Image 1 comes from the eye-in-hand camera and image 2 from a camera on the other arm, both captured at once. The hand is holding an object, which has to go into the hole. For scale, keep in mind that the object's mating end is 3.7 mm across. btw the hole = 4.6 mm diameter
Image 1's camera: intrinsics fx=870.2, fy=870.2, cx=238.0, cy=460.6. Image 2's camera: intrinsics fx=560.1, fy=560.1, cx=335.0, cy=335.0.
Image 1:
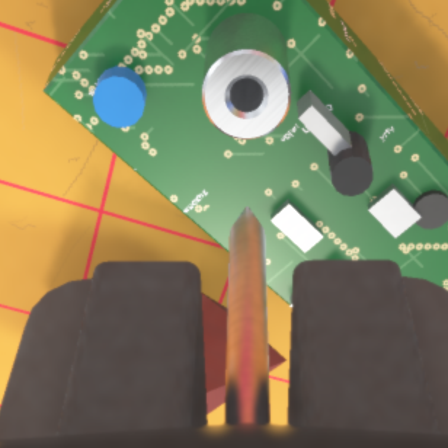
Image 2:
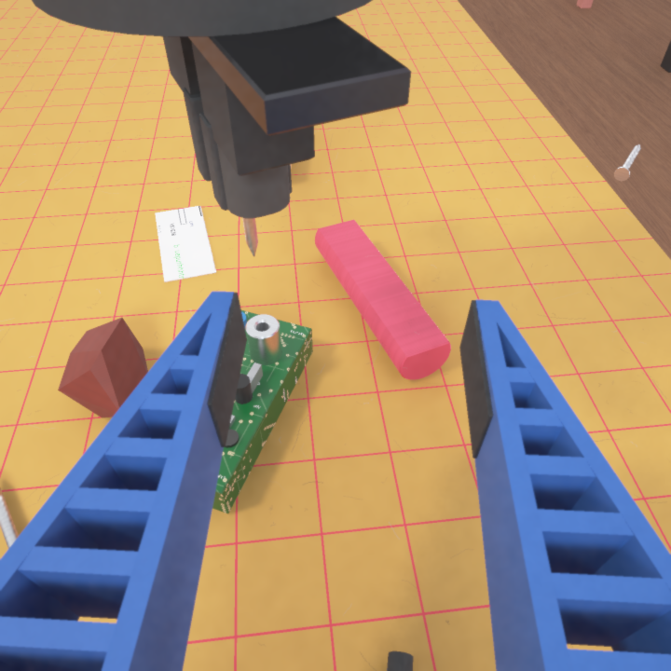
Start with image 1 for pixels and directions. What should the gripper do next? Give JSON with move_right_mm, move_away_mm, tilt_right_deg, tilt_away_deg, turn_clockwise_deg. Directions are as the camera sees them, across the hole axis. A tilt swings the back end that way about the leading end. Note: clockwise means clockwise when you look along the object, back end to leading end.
{"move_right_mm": 0.0, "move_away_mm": 0.4, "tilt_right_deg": 0, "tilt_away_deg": 0, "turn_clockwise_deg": 0}
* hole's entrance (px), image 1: (246, 97)
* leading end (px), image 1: (247, 208)
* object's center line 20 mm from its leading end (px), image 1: (247, 316)
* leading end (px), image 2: (254, 256)
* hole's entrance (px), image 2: (262, 325)
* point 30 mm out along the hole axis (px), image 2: (253, 258)
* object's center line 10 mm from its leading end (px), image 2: (250, 229)
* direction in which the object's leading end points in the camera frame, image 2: [0.00, 0.69, 0.73]
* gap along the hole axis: 31.0 mm
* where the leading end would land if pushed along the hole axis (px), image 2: (263, 325)
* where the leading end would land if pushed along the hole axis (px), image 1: (246, 94)
